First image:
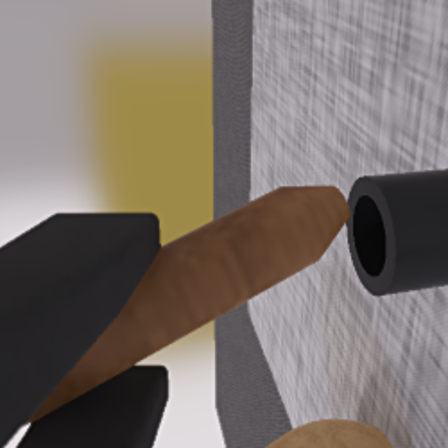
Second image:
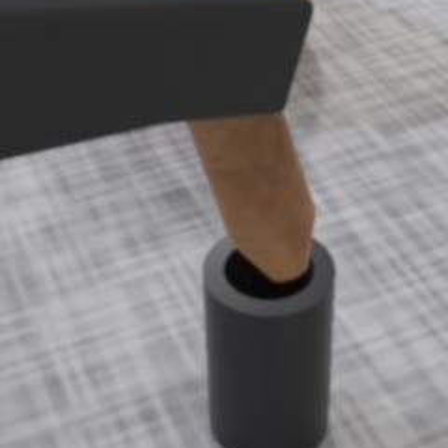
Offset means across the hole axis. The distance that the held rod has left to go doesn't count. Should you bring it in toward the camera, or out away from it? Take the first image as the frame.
Out away from it
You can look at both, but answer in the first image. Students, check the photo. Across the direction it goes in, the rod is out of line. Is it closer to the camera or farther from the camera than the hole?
Closer
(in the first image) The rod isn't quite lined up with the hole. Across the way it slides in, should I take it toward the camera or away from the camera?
away
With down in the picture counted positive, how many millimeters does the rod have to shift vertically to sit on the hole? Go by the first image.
7.9 mm
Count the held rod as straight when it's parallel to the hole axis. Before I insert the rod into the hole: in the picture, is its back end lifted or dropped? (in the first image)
Dropped
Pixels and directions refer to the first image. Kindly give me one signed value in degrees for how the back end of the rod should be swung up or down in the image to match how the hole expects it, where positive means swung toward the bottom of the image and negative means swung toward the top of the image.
-21°
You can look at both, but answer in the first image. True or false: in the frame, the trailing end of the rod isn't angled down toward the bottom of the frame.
False
